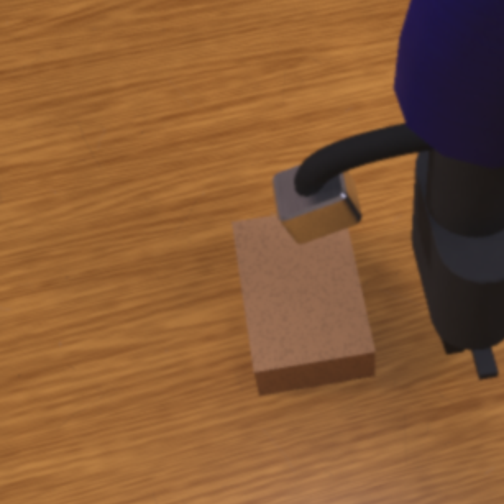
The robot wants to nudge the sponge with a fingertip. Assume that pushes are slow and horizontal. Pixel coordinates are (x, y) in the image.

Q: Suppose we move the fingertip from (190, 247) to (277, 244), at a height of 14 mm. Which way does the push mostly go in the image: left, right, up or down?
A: right

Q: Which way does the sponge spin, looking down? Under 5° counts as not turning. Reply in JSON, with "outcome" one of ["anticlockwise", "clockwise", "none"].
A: {"outcome": "clockwise"}
